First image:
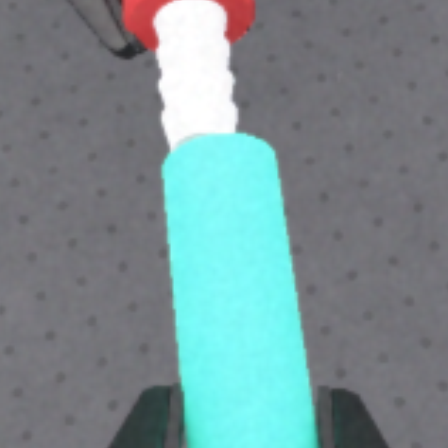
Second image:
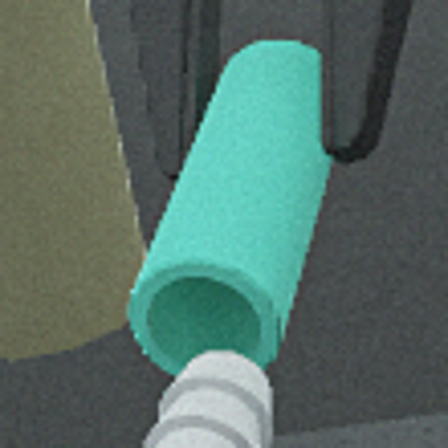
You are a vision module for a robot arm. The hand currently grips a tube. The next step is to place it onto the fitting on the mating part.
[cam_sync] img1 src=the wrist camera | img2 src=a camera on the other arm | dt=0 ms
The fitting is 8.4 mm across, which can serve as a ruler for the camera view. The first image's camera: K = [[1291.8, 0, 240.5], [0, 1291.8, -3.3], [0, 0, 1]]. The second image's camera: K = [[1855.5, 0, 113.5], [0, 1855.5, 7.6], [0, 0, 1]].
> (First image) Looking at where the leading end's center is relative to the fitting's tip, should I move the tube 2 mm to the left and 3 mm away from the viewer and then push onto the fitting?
Yes. It's already straight, so go ahead.

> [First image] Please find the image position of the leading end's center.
(219, 162)

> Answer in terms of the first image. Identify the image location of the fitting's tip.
(202, 148)

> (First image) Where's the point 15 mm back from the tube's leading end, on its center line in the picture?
(234, 295)

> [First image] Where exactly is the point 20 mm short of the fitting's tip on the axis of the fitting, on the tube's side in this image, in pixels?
(218, 321)

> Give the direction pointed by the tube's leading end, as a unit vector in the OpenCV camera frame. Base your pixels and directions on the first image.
[-0.11, -0.78, 0.62]

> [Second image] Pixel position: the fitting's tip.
(226, 387)

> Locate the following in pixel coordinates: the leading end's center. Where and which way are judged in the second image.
(203, 325)

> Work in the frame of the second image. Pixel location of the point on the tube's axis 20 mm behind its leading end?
(252, 185)

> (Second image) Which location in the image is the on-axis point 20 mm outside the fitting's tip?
(276, 238)

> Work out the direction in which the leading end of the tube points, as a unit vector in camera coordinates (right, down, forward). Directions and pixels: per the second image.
[-0.25, 0.44, -0.86]

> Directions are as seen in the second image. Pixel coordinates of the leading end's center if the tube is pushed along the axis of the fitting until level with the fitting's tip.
(192, 356)

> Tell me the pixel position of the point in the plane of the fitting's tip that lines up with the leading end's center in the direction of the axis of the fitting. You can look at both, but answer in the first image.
(216, 131)
